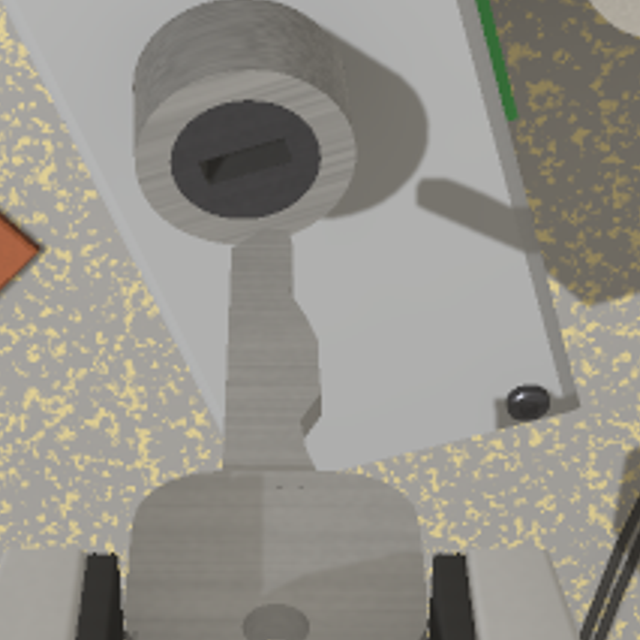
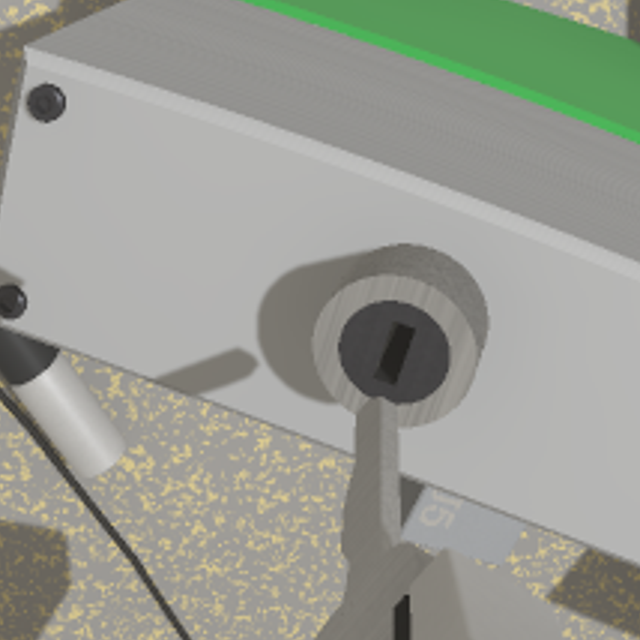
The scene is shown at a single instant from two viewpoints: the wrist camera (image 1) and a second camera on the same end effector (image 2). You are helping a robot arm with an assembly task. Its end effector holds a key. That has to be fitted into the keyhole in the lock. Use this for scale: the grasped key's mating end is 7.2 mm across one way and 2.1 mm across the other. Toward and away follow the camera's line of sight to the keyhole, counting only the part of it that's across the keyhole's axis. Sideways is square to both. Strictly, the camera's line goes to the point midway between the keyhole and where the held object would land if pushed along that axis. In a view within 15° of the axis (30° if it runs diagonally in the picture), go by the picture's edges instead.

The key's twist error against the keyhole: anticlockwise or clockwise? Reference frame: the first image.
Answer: The twist error is clockwise.
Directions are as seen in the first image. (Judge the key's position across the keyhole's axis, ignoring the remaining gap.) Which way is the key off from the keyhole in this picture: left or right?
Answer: right
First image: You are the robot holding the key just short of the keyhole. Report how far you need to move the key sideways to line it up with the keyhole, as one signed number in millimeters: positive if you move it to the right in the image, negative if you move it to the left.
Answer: -1.9 mm
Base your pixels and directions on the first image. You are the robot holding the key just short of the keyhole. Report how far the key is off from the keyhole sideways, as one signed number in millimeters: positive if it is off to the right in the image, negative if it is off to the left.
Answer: +1.9 mm
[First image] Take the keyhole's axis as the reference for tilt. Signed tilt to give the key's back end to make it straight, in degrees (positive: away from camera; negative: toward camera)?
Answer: +11°
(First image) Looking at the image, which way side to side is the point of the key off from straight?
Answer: Right
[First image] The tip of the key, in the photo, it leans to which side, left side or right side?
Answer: right
